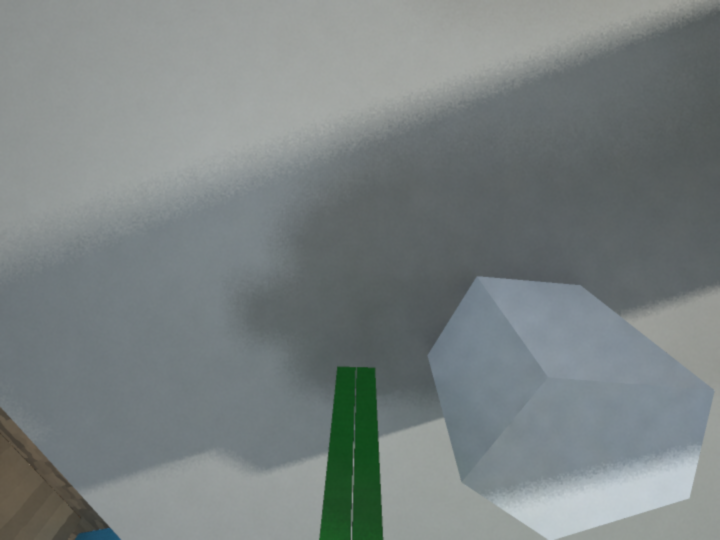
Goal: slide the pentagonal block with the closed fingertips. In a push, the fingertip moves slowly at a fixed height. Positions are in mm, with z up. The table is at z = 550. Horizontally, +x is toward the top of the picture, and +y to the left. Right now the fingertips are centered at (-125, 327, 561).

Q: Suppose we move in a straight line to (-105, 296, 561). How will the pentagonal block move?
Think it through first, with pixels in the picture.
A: The push goes from (355, 397) to (470, 341).
In the picture, it goes mostly right.
The center of mass is at (541, 389). Projected to the push's height, it's at (525, 364).
The push's line passes above the center of mass.
Pushing right, above the center of mass, turns it clockwise.
Answer: It slides, and turns clockwise by about 15° (seen from above).
